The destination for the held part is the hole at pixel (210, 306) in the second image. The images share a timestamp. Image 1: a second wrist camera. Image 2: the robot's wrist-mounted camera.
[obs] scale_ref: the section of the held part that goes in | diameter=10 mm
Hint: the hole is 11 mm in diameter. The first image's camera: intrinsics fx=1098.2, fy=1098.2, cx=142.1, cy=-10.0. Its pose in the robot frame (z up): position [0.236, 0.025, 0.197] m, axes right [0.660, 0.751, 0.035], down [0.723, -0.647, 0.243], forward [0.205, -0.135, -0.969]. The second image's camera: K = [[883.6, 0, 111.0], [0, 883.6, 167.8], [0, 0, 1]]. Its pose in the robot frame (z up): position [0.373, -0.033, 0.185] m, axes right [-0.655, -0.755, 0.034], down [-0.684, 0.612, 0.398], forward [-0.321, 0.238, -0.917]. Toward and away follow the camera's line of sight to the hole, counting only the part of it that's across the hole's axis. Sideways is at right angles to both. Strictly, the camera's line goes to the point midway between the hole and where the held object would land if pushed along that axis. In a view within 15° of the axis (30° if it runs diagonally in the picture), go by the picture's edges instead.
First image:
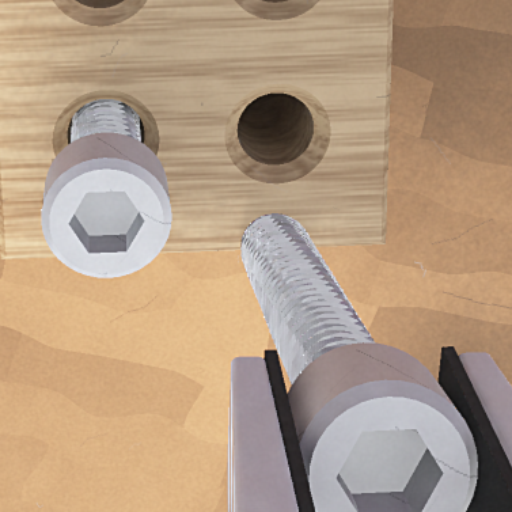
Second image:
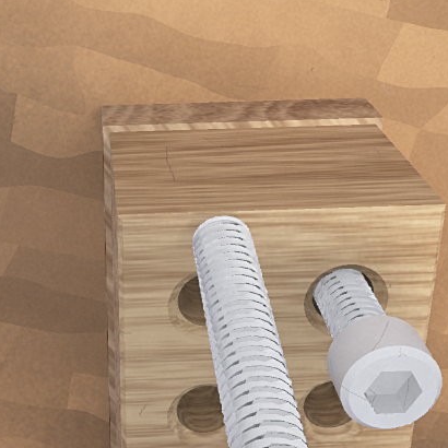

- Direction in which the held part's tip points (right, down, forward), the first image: [-0.03, -0.07, 1.00]

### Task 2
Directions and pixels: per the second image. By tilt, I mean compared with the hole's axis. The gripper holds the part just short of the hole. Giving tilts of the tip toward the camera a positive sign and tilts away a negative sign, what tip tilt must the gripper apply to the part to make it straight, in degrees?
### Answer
-9.9°

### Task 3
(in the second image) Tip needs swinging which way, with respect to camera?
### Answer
Away from the camera.
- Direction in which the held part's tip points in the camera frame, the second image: [-0.04, -0.56, 0.83]
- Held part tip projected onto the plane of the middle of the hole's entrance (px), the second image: (218, 228)
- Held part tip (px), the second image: (221, 237)

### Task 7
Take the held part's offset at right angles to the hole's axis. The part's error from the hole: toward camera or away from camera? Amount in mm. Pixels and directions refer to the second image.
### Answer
Toward camera, 14.6 mm.
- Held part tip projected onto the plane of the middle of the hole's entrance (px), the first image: (270, 234)
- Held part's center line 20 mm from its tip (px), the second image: (240, 322)
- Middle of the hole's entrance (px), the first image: (277, 134)
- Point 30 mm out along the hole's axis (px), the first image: (318, 231)

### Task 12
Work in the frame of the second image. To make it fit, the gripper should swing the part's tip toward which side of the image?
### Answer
Left

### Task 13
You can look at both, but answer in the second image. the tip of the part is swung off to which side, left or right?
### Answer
right
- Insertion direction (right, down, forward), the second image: [-0.03, -0.40, 0.92]
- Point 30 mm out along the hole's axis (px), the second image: (238, 417)
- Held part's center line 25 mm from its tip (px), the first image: (305, 308)
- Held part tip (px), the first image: (274, 246)

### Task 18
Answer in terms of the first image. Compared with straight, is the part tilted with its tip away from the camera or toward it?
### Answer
It's tilted with its tip away from the camera.

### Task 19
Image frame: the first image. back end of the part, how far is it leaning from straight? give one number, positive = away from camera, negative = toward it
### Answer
-9.7°
